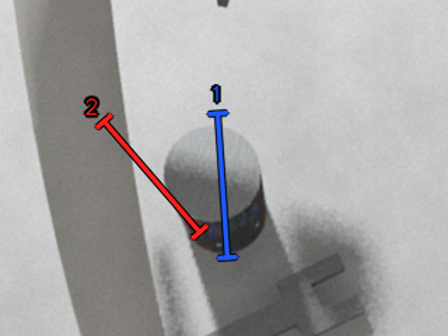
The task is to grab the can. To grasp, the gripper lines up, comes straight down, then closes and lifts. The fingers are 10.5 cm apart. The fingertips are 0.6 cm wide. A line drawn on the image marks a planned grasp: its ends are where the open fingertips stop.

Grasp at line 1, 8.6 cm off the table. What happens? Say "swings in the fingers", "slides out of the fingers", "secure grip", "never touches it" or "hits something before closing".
secure grip
